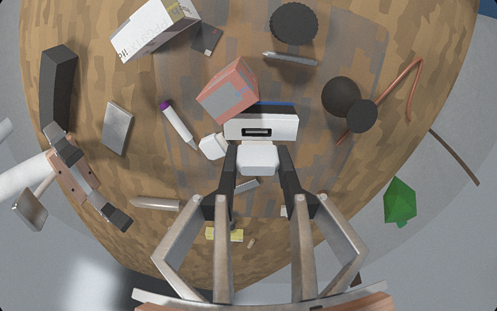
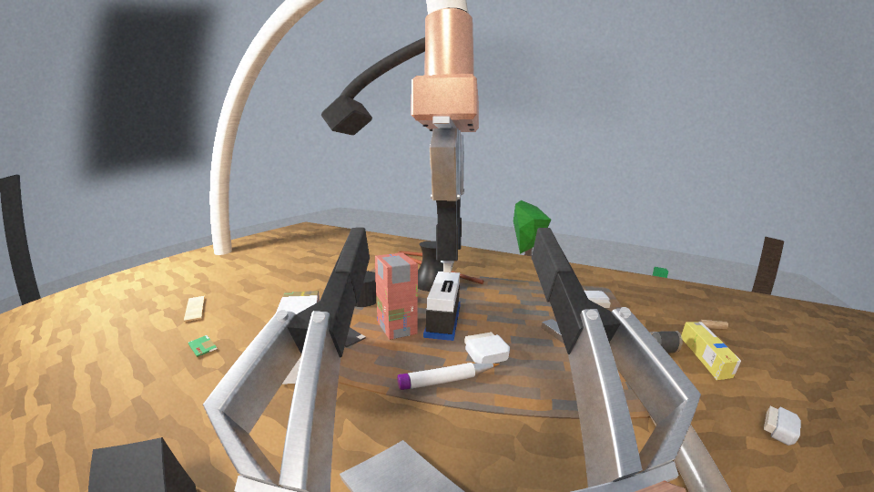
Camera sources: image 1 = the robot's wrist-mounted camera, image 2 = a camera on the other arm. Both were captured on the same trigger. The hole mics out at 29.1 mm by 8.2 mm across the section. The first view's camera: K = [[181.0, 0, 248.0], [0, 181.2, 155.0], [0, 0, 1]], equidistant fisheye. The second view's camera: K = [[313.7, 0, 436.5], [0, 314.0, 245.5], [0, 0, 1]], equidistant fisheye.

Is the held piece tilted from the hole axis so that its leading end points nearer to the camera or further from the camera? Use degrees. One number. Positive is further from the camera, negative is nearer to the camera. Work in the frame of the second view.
0
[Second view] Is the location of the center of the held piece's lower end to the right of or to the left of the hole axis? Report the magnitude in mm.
0.3 mm right
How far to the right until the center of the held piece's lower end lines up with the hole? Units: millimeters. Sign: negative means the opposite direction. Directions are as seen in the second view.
-0.3
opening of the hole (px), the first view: (256, 132)
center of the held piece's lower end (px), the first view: (256, 143)
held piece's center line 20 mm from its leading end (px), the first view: (257, 157)
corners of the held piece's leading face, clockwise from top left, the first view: (241, 140), (272, 140), (271, 147), (241, 146)
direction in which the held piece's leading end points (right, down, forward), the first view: [0.02, -0.61, 0.79]
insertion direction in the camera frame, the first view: [0.02, -0.62, 0.78]
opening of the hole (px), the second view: (447, 286)
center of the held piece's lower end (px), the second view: (448, 267)
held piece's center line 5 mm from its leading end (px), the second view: (448, 263)
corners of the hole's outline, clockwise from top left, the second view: (445, 280), (452, 281), (449, 291), (441, 291)
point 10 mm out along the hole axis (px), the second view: (447, 277)
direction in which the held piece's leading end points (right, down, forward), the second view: [-0.02, 0.96, 0.26]
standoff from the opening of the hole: 20.0 mm
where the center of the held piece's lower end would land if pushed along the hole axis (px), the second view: (447, 286)
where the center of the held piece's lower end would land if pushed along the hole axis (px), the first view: (256, 132)
